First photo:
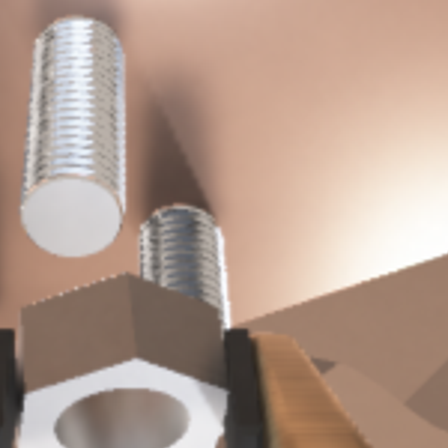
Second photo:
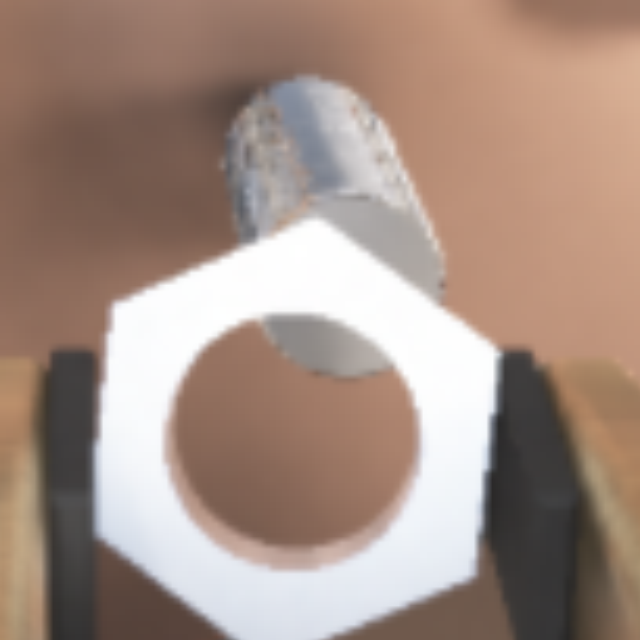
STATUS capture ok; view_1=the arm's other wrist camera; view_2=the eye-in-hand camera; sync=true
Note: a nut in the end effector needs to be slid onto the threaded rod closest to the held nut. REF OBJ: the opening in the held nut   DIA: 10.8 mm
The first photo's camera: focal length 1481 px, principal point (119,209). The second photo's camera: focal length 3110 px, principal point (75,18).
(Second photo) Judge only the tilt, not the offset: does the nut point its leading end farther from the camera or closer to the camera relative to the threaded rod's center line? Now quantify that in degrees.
Farther, 14.1°

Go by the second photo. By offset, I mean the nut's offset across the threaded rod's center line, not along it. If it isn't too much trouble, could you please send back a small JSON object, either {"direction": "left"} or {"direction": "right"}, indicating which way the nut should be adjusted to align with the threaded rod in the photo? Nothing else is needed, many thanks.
{"direction": "right"}

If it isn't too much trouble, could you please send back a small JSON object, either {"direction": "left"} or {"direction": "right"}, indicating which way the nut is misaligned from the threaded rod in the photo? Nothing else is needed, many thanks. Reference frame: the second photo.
{"direction": "left"}
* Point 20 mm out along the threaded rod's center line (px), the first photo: (66,364)
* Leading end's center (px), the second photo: (295,425)
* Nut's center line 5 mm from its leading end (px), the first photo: (118,388)
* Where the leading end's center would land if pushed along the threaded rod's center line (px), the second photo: (270,315)
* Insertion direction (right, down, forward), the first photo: [0.00, -0.60, 0.80]
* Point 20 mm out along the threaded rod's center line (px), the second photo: (387,407)
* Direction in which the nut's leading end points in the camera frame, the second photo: [0.09, 0.06, 0.99]
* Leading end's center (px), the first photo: (113,337)
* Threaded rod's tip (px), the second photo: (348,288)
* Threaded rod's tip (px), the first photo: (72,218)
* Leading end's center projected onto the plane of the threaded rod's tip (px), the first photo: (113,206)
